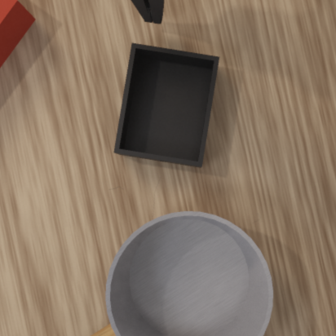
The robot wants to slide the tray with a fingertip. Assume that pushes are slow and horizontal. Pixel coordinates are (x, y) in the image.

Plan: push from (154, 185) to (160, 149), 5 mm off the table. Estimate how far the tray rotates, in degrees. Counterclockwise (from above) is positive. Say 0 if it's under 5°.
0
